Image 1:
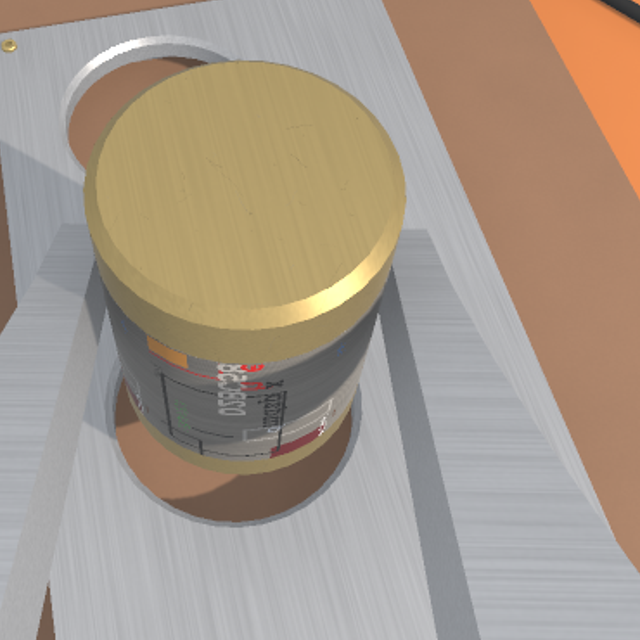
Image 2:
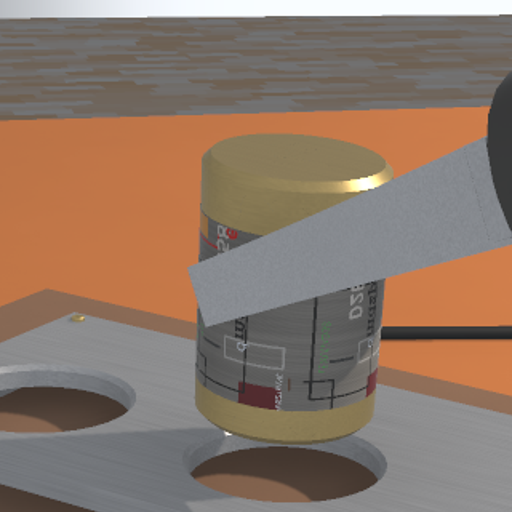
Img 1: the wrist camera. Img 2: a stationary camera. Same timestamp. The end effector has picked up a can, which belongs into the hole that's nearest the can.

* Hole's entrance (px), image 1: [233, 398]
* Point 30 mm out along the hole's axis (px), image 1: [233, 330]
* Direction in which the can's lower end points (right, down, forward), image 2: [-0.09, 0.87, 0.49]

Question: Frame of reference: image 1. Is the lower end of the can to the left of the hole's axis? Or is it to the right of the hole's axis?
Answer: Right

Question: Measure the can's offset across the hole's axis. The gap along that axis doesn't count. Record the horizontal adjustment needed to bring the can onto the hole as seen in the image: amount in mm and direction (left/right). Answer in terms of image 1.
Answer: 1.5 mm left
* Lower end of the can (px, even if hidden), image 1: [241, 362]
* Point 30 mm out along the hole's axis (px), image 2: [287, 349]
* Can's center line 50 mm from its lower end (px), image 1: [243, 232]
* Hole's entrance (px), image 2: [285, 460]

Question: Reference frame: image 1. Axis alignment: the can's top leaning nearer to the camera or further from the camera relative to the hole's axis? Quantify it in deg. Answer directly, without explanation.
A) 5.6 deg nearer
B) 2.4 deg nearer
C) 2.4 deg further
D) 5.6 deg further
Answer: B

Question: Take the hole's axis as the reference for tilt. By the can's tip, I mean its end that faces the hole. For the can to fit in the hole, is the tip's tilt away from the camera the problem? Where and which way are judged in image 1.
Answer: Yes
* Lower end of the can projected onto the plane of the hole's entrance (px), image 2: [283, 456]
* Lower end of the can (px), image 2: [284, 411]
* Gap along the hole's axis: 12.6 mm
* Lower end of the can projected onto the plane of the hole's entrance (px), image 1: [240, 389]
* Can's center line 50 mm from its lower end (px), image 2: [295, 220]
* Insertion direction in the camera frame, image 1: [0.00, 0.56, 0.83]

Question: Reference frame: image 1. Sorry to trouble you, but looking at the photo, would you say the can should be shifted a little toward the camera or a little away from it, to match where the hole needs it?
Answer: toward

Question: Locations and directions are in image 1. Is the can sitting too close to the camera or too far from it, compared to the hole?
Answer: Too far

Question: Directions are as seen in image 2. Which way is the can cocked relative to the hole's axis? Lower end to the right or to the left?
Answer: Left

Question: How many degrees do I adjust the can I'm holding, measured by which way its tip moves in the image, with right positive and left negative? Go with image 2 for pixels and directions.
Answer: 1.7°

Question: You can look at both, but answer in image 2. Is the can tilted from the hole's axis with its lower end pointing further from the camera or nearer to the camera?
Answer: Further

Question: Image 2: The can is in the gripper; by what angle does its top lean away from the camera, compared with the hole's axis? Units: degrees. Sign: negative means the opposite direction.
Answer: -1.6
